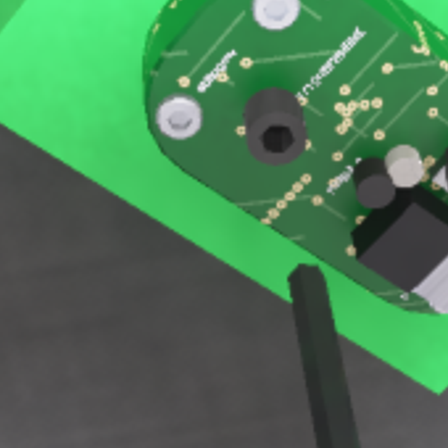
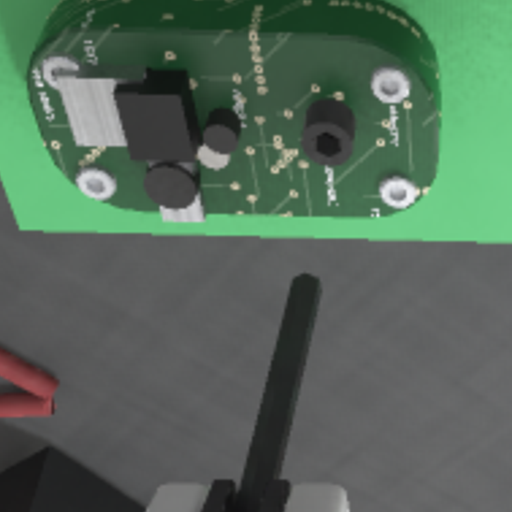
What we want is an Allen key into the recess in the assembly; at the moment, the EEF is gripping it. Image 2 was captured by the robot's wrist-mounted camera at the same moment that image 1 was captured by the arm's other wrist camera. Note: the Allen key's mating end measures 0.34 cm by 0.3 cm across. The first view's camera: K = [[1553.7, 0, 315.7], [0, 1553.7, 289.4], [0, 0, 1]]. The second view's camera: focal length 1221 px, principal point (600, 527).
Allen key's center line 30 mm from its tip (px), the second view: (258, 486)
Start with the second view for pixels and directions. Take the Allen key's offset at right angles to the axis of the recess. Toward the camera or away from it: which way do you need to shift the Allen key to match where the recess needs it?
Toward
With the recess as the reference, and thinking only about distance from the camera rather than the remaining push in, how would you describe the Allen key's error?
Further from the camera than the target
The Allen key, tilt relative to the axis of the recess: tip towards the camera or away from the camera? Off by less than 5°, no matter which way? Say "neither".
neither
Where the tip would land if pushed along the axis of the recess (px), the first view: (281, 134)
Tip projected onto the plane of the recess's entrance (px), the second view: (327, 149)
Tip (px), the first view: (306, 276)
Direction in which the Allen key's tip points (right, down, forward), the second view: [0.00, -0.77, 0.64]
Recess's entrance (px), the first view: (277, 139)
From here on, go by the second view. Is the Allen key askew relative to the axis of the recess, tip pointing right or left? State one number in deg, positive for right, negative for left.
3
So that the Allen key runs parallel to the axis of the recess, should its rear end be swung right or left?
Right
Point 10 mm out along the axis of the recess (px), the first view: (286, 191)
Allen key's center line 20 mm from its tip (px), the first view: (336, 434)
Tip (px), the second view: (307, 283)
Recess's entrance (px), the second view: (327, 144)
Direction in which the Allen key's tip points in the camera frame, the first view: [-0.12, -0.63, 0.77]
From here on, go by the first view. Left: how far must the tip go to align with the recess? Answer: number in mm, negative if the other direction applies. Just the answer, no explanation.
0.5
